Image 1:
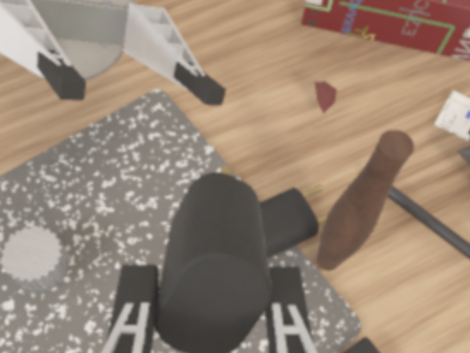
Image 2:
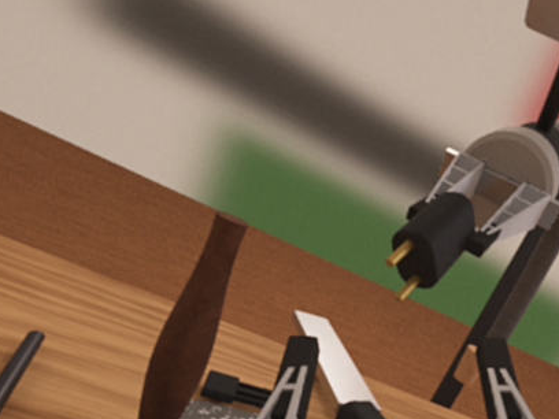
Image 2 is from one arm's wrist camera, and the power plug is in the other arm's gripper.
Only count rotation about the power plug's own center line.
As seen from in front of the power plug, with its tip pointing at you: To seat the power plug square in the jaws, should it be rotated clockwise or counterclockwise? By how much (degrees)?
Clockwise, 25.3°
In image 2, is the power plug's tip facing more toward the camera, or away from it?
Toward
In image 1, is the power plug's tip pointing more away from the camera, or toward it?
Away
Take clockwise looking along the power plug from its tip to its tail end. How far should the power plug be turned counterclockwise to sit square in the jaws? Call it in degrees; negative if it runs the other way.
-25.3
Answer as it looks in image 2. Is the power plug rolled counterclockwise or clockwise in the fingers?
Counterclockwise
